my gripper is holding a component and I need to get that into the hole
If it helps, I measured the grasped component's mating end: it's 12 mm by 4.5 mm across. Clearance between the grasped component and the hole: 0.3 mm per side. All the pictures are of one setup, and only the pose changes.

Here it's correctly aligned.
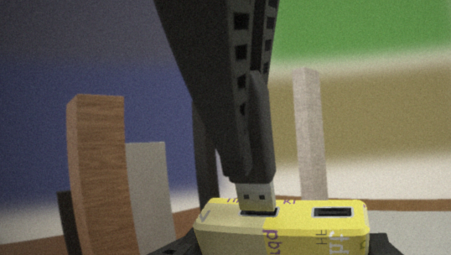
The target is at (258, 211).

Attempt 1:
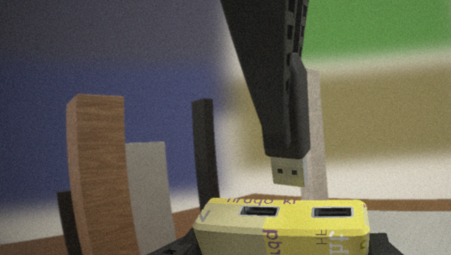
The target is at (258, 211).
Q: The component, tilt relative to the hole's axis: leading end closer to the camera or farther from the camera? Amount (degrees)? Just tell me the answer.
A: 0°

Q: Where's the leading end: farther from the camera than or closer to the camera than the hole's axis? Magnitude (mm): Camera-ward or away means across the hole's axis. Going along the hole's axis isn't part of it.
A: 7.6 mm farther

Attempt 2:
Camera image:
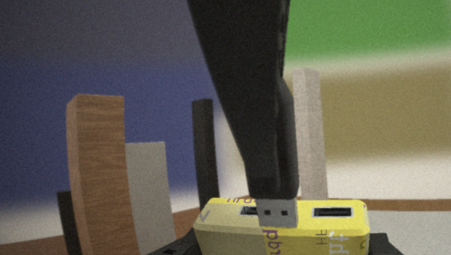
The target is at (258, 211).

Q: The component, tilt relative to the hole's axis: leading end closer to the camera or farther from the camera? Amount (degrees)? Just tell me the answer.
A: 1° closer

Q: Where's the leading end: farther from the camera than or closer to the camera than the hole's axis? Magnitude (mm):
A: 8.8 mm closer

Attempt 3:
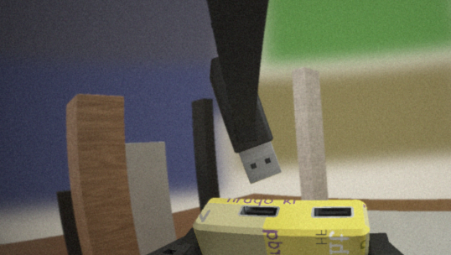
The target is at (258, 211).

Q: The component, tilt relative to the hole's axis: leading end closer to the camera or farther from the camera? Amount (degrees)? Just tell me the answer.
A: 16° closer

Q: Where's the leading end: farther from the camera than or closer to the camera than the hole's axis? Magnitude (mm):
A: 9.0 mm farther

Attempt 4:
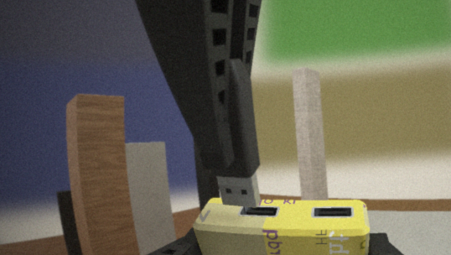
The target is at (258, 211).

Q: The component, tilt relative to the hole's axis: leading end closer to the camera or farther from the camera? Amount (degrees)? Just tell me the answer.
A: 0°

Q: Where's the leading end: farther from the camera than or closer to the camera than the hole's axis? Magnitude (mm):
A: 2.0 mm closer

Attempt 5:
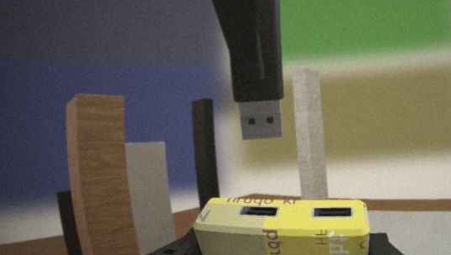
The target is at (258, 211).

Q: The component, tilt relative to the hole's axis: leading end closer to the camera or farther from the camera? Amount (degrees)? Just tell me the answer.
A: 0°

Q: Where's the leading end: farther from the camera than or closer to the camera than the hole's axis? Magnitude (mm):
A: 1.4 mm closer

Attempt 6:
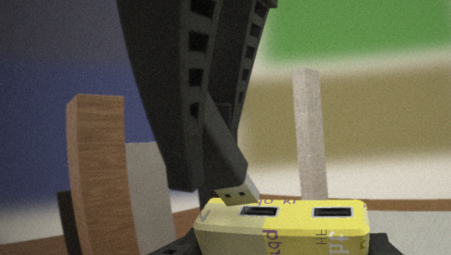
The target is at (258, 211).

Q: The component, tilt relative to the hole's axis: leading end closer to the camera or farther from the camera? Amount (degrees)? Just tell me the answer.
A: 16° farther

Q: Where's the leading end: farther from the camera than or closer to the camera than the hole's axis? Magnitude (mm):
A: 1.6 mm farther
